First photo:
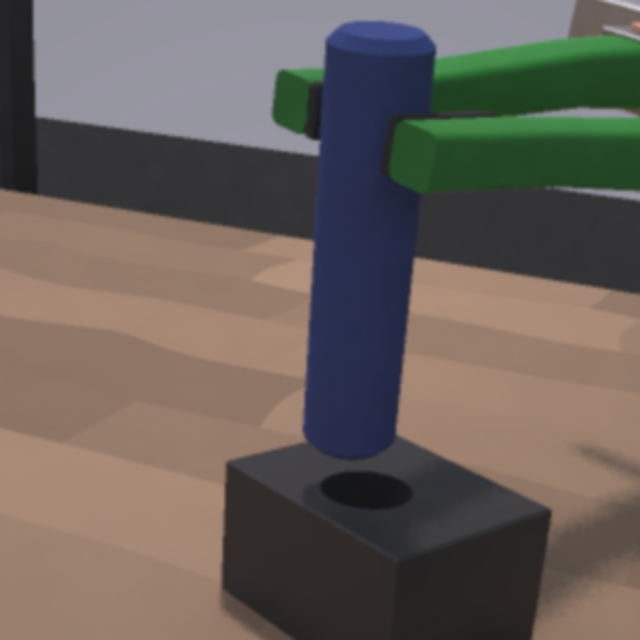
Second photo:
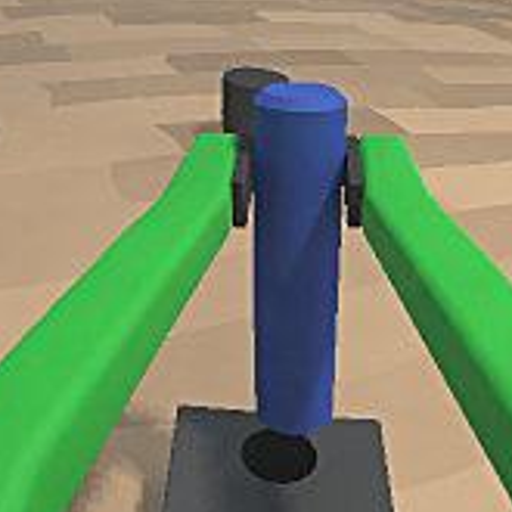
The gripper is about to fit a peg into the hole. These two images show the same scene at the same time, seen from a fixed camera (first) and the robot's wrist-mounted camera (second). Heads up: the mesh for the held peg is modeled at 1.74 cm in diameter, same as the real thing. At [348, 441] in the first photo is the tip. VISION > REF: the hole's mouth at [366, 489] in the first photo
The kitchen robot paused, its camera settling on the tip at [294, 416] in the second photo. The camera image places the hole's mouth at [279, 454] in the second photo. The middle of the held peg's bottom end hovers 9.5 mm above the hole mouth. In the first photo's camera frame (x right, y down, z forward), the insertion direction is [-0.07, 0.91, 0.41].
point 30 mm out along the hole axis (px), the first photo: [380, 337]
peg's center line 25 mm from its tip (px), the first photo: [358, 318]
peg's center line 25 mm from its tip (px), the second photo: [295, 321]
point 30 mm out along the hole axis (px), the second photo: [292, 353]
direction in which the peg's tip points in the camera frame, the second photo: [-0.06, 0.89, 0.44]
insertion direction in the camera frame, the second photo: [-0.17, 0.85, 0.51]
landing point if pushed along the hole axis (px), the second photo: [290, 445]
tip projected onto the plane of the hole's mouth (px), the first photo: [344, 488]

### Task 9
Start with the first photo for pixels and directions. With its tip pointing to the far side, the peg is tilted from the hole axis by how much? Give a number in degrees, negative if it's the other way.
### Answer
8

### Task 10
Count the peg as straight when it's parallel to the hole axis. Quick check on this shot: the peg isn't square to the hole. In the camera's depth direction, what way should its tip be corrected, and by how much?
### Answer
Toward the camera, 8°

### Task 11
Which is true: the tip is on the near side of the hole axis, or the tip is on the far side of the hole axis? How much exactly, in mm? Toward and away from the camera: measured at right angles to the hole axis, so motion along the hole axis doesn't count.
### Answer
near side, 0.3 mm

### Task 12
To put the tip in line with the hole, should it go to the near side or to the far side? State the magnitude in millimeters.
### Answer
far side, 0.3 mm

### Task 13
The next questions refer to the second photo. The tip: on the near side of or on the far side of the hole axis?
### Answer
far side

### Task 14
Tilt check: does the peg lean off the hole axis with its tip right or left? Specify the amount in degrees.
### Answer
right, 6 degrees

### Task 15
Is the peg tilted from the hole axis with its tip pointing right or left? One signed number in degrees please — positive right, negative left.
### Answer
6
